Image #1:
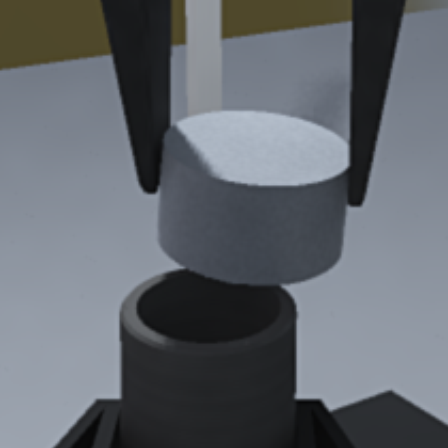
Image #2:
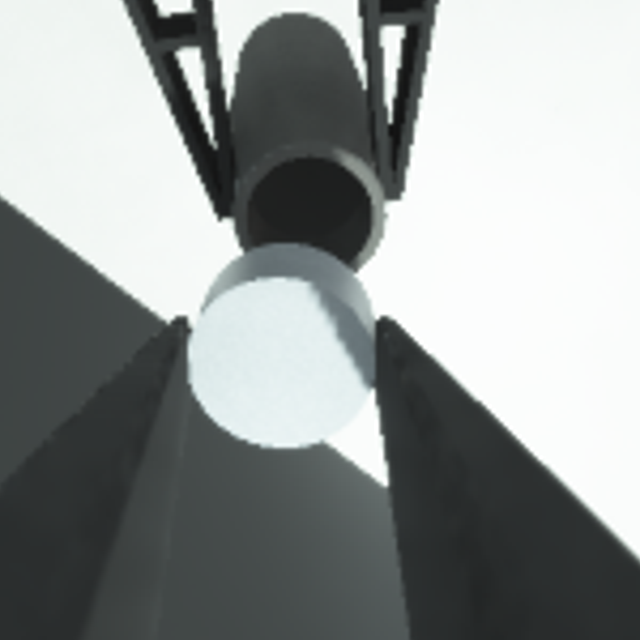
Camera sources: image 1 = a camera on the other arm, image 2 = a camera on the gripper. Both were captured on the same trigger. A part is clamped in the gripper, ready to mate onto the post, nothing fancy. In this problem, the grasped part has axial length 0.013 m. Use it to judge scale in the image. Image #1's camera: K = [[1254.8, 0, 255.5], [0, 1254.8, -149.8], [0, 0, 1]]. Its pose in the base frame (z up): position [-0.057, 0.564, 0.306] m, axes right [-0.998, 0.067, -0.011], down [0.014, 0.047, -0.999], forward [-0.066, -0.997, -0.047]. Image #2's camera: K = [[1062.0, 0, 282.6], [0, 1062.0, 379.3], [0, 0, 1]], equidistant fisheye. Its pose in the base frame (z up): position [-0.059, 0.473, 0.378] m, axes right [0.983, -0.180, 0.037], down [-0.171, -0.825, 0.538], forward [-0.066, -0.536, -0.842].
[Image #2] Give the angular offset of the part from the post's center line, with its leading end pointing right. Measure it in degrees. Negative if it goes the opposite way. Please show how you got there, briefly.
Leading end at [287, 324]
10 mm back along its center line: [282, 354]
If it were straight, that would be at [288, 355]
The difference has a component of 6.0 px left
At about 7.38 px/mm, that's 6.0 / 7.38 = 0.8 mm
Its tail end leans asin(0.8 / 10) = 5° that way, so its leading end points right
=> +5

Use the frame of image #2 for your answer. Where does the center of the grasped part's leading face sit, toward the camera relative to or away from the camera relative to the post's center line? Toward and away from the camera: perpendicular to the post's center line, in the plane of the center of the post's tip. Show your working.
Image #2: leading end at [287, 324], post at [309, 217]
Image #1: leading end at [249, 240], post at [208, 305]
Let g be the gap along the axis, d the offset away from image #2's camera, and s the offset to the right in image #2
s ≈ -4.0 mm
In image #2 it looks 15.0 mm out along the axis: 0.33 g + 0.94 d + 0.04 s = 15.0
In image #1 it looks 8.2 mm out along the axis: 0.89 g + 0.46 d + 0.04 s = 8.2
Solving: g = 1.3 mm, d = 15.7 mm
=> Away

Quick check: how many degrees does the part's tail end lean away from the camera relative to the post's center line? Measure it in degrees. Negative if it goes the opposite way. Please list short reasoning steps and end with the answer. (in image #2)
If it were straight, the part would be seen about 25° from end-on
It's seen about 24° from end-on
Its tail end leans 25 - 24 = 1° toward the camera, so its leading end points away from the camera
=> -1
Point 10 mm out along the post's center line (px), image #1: [209, 228]
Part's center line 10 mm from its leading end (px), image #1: [255, 170]
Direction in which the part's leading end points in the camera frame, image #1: [-0.09, 0.98, 0.15]
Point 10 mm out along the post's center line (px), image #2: [312, 242]
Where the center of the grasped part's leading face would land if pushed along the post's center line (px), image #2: [287, 320]
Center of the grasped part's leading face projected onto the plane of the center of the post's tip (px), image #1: [249, 249]
